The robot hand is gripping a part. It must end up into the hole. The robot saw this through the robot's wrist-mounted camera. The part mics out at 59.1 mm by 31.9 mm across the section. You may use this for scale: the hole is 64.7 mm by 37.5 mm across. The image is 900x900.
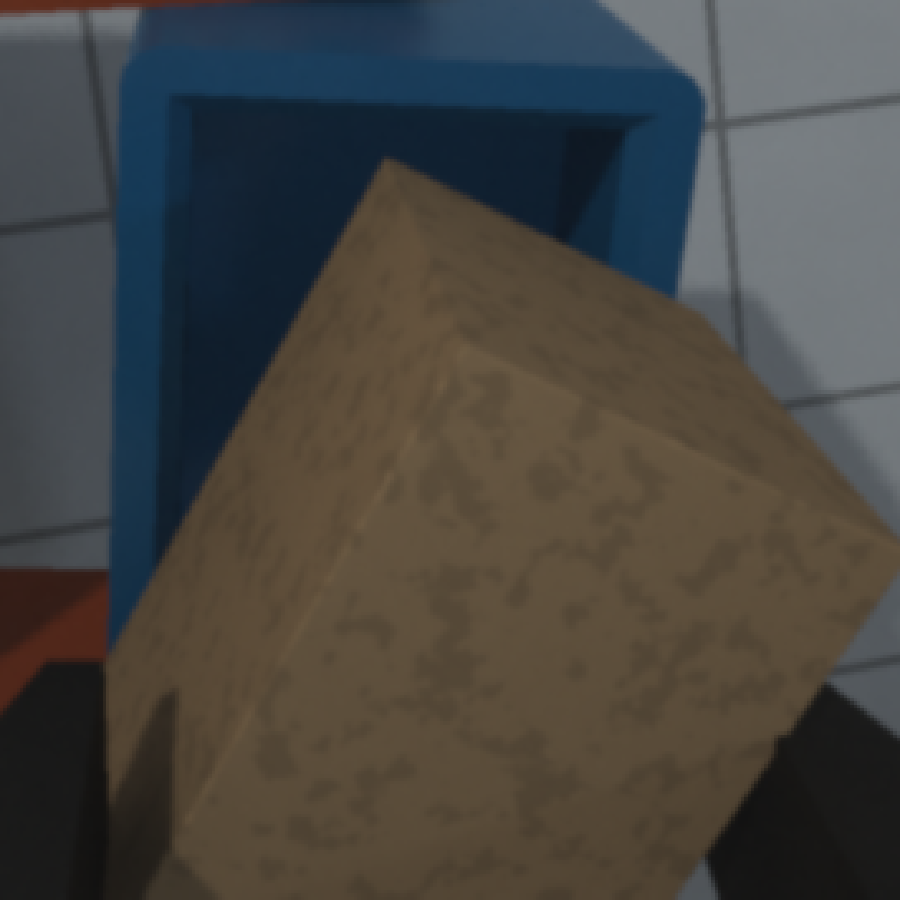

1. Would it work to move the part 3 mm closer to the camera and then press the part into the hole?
Not yet. Swing the part's tail end 3 degrees farther from the camera, pivoting on its leading end. Turn it 24 degrees counterclockwise, as seen from its tail end. Then make that move, and push it straight in.

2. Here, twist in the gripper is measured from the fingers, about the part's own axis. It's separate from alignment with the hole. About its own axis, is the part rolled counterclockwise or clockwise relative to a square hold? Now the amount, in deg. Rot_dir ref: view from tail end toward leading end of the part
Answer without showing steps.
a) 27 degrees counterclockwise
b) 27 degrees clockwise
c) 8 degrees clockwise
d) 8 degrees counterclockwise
b
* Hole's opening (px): (385, 464)
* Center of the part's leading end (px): (383, 513)
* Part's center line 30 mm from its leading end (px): (435, 746)
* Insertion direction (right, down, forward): [-0.08, -0.31, 0.95]
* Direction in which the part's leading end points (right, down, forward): [-0.09, -0.26, 0.96]
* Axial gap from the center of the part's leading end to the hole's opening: 2 mm
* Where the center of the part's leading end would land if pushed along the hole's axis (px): (380, 498)
